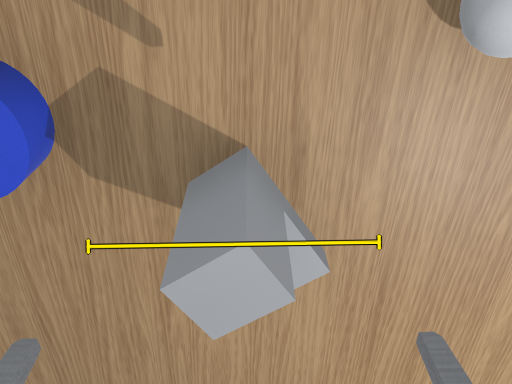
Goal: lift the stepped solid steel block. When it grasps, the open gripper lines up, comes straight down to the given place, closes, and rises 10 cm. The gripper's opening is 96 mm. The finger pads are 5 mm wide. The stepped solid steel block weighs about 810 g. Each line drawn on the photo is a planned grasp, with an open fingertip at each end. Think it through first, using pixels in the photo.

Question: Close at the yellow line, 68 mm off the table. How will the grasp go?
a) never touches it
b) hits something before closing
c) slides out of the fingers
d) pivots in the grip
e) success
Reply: Open fingertips: [88, 246] and [379, 242]
Way in: clear.
The fingers overlap it by 6 mm from their tips.
They meet a corner or a slope.
That's too steep for friction to hold.
Answer: c
